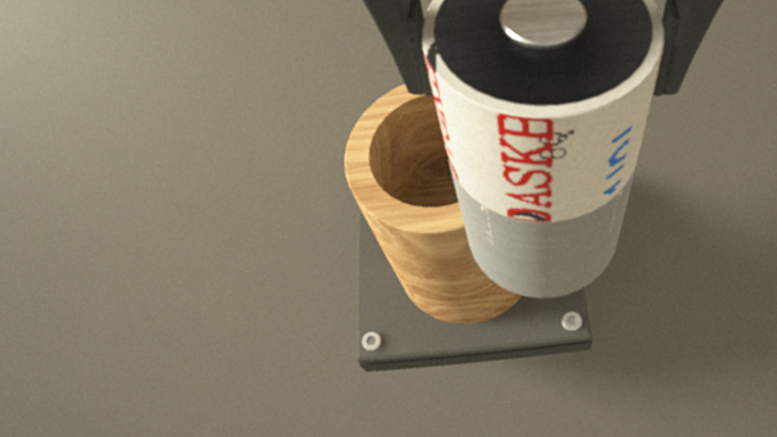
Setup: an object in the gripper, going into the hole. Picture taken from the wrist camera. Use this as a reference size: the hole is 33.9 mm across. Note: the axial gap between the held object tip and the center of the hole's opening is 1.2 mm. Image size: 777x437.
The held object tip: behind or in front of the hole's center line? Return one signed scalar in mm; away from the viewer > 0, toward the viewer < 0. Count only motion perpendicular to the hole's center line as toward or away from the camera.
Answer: -26.9

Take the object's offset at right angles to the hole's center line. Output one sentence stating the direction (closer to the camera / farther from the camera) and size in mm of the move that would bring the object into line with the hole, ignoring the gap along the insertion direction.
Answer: Move it 26.9 mm farther from the camera.
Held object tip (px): [543, 227]
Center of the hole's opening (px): [436, 146]
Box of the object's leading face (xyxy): [468, 164, 617, 298]
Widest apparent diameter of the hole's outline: 139 px
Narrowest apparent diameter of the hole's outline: 112 px
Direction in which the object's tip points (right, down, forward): [0.00, 0.48, 0.88]
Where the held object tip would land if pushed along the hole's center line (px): [543, 230]
